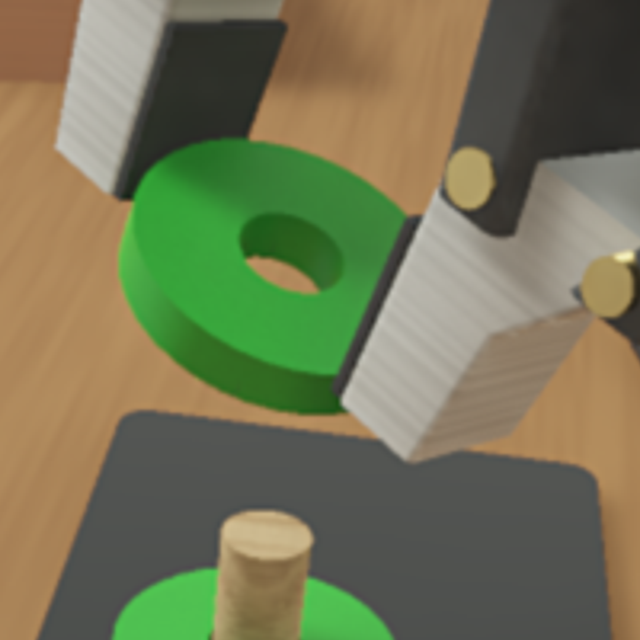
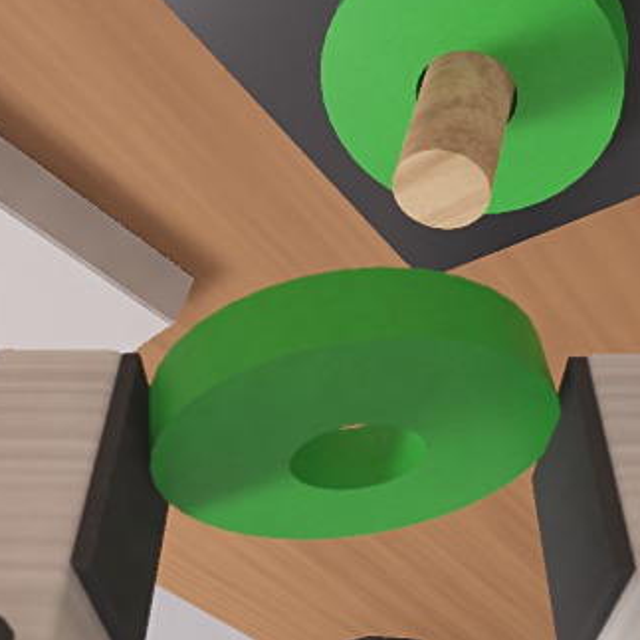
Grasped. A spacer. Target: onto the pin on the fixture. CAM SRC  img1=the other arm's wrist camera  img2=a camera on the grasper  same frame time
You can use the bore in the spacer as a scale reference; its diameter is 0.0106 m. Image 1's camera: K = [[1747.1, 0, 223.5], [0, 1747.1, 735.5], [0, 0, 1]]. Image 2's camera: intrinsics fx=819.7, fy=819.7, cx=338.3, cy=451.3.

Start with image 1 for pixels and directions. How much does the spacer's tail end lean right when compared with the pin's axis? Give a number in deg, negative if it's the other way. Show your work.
Leading end at (273, 297)
10 mm back along its center line: (306, 218)
If it were straight, that would be at (282, 197)
The difference has a component of 25.5 px right
At about 10.69 px/mm, that's 25.5 / 10.69 = 2.4 mm
Its tail end leans asin(2.4 / 10) = 14° that way, so its leading end points left
So: 14
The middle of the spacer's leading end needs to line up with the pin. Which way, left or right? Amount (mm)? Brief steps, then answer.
Leading end at (273, 297), pin at (266, 534)
Gap along the axis ≈ 25.4 mm
Pushed straight on, it lands at (251, 521)
Its miss has a component of 17.0 px left
Scale that way ≈ 9.44 px/mm
Offset = 17.0 / 9.44 = 1.8 mm
So: Right, 1.8 mm
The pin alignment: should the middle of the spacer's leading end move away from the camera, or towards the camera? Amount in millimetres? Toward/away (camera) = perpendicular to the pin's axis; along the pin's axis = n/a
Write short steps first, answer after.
Image 1: leading end at (273, 297), pin at (266, 534)
Image 2: leading end at (347, 395), pin at (440, 191)
Let g be the gap along the axis, d the offset away from image 1's camera, and s the offset to the right in image 1
s ≈ -1.8 mm
In image 1 it looks 22.9 mm out along the axis: 0.86 g + 0.52 d = 22.9
In image 2 it looks 16.9 mm out along the axis: 0.67 g - 0.47 d - 0.57 s = 16.9
Solving: g = 25.3 mm, d = 2.2 mm
So: Towards, 2.2 mm
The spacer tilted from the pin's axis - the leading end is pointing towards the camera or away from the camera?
Away
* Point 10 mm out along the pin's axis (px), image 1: (275, 450)
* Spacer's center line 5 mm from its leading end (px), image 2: (356, 449)
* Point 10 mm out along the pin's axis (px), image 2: (420, 267)
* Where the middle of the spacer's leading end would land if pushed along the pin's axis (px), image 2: (410, 182)
